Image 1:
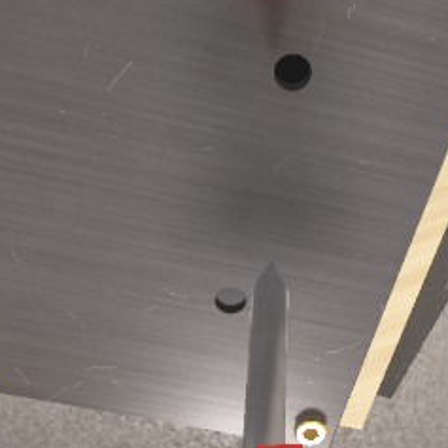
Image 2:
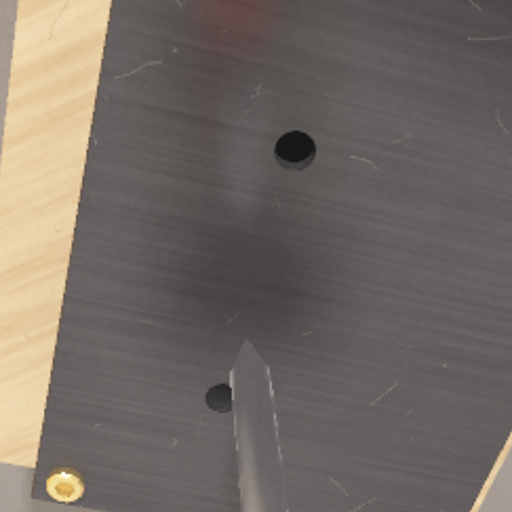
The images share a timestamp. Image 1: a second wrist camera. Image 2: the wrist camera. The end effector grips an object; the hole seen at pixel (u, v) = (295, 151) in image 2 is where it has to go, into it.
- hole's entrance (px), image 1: [230, 300]
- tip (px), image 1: [271, 262]
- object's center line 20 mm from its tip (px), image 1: [268, 343]
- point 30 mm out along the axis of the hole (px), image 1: [228, 412]
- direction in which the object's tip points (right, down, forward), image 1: [0.01, -0.69, 0.73]
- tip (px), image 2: [246, 342]
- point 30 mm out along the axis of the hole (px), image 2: [307, 260]
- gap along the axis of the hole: 17.6 mm
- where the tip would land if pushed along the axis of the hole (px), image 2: [244, 276]
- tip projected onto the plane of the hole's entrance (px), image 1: [269, 203]
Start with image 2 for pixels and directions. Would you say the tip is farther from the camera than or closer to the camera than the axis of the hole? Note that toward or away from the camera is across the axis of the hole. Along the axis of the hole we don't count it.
farther
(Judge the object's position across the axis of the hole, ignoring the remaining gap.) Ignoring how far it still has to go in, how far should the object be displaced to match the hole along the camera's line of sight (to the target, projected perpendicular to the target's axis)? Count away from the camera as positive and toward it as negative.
-18.7 mm
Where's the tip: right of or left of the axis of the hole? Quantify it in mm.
8.4 mm left
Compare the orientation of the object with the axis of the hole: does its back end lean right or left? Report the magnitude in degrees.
2° right
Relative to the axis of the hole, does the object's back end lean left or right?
right
